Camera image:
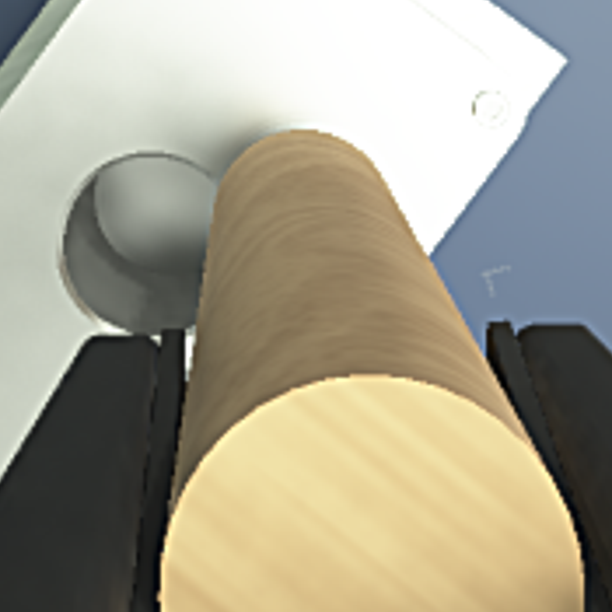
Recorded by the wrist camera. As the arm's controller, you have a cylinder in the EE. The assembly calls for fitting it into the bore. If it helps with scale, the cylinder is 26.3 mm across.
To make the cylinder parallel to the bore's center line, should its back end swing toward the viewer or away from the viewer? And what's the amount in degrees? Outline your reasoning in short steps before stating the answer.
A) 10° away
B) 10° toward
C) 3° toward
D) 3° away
If it were straight, the cylinder would be seen about 15° from end-on
It's seen about 12° from end-on
Its back end leans 15 - 12 = 3° toward the viewer, so its tip points away from the viewer
Answer: D
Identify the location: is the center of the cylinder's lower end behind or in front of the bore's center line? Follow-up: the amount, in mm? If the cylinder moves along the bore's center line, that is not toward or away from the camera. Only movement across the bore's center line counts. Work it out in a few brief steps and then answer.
Tip at (304, 221), bore at (151, 247)
Gap along the axis ≈ 6.5 mm
Pushed straight in, it lands at (303, 210)
Its miss has a component of 69.4 px toward the viewer
Scale that way ≈ 6.74 px/mm
Offset = 69.4 / 6.74 = 10.3 mm
Answer: In front, 10.3 mm
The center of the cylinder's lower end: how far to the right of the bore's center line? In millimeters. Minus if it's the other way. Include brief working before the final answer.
Tip at (304, 221), bore at (151, 247)
Gap along the axis ≈ 6.5 mm
Pushed straight in, it lands at (303, 210)
Its miss has a component of 142.1 px to the right
Scale that way ≈ 6.75 px/mm
Offset = 142.1 / 6.75 = 21.1 mm
Answer: 21.1
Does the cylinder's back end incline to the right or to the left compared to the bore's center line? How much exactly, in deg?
Right, 1°
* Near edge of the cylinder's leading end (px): (322, 131)
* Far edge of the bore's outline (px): (132, 335)
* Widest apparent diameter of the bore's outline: 181 px
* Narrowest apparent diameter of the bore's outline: 177 px
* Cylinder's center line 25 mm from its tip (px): (311, 265)
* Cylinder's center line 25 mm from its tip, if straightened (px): (304, 274)
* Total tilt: 3°
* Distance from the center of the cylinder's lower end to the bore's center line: 23.4 mm
